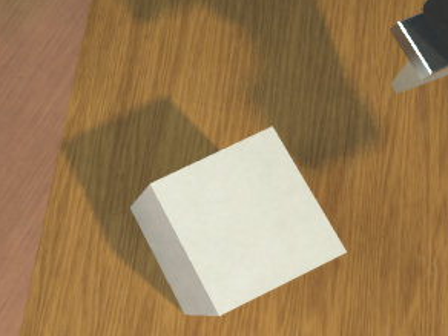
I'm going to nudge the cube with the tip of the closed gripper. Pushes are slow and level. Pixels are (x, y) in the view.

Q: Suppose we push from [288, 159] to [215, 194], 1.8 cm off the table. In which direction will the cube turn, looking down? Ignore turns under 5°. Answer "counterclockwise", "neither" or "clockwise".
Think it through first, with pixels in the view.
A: In the view, it goes mostly left.
The center of mass is at [225, 227]. Projected to the push's height, it's at [217, 230].
The push's line passes above the center of mass.
Pushing left, above the center of mass, turns it counterclockwise.
Answer: counterclockwise
